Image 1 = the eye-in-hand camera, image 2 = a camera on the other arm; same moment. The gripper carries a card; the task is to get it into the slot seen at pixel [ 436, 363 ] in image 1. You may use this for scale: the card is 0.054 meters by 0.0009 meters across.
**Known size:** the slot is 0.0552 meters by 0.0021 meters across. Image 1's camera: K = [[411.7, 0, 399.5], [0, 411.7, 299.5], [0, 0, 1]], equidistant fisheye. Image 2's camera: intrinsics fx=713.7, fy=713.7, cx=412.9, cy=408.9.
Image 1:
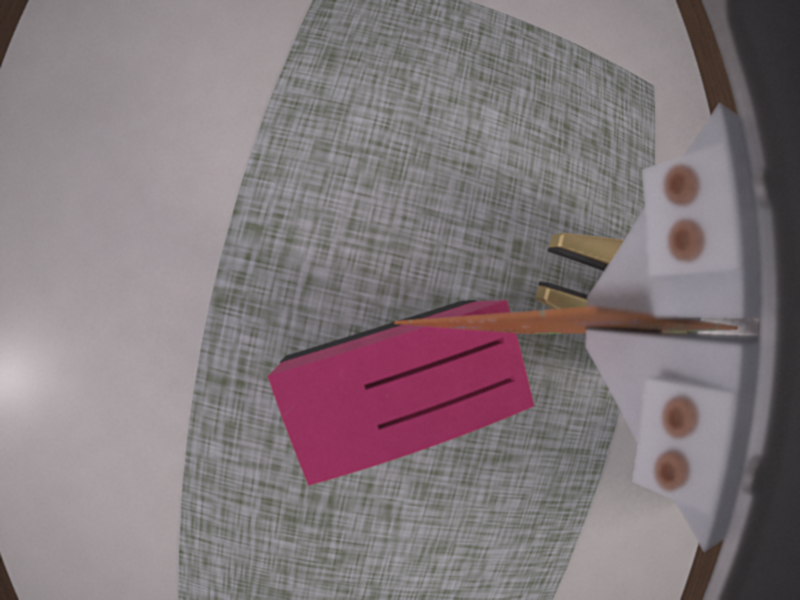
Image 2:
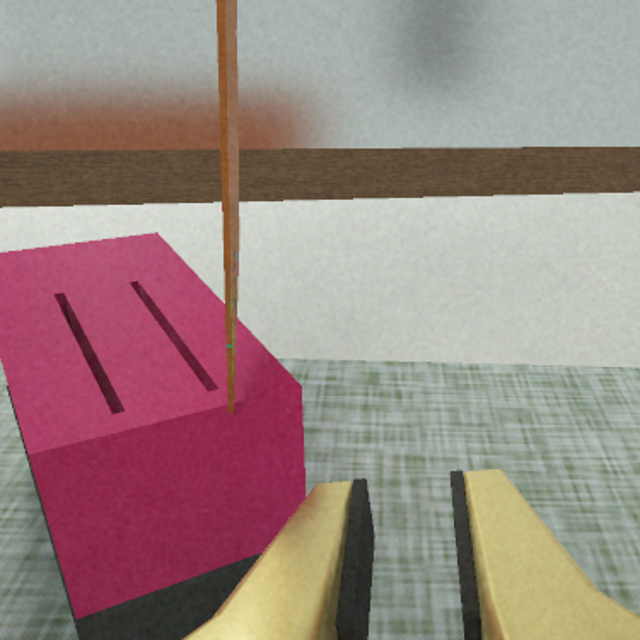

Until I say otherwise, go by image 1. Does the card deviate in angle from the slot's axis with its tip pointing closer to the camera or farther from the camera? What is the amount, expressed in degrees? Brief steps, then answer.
Tip at (466, 328)
50 mm back along its center line: (563, 325)
If it were straight, that would be at (529, 338)
The difference has a component of 30.3 px farther from the camera
At about 3.51 px/mm, that's 30.3 / 3.51 = 8.6 mm
Its rear end leans asin(8.6 / 50) = 10° that way, so its tip points closer to the camera
=> 10 degrees closer
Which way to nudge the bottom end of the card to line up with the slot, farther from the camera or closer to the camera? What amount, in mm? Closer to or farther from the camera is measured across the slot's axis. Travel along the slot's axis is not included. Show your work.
Image 1: tip at (466, 328), slot at (436, 363)
Image 2: tip at (234, 316), slot at (168, 328)
Let g be the gap along the axis, d the offset away from image 1's camera, and s the offset downward in image 1
s ≈ -15.4 mm
In image 1 it looks 3.0 mm out along the axis: 0.27 g + 0.94 d + 0.18 s = 3.0
In image 2 it looks 1.0 mm out along the axis: 0.91 g - 0.39 d + 0.17 s = 1.0
Solving: g = 5.9 mm, d = 4.5 mm
=> 4.5 mm closer
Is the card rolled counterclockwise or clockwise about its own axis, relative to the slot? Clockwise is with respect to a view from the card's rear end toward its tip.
Clockwise
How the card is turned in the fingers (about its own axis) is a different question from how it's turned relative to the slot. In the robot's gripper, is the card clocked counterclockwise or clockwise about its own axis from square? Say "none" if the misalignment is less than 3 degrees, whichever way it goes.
Clockwise
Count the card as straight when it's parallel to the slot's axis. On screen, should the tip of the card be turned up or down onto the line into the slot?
up
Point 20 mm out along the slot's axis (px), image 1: (451, 371)
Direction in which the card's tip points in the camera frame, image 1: [-0.35, 0.07, 0.93]
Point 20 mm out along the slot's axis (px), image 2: (153, 231)
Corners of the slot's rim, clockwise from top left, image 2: (129, 282), (138, 281), (218, 388), (207, 390)
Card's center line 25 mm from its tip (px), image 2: (232, 195)
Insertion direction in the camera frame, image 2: [-0.05, 0.85, 0.53]
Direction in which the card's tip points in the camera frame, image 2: [-0.15, 0.73, 0.67]
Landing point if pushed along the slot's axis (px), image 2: (237, 344)
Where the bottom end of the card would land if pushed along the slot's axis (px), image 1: (461, 327)
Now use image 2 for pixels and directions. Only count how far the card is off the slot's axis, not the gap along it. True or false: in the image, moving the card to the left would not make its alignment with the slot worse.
True
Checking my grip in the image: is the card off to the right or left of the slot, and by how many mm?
Right, 12.8 mm
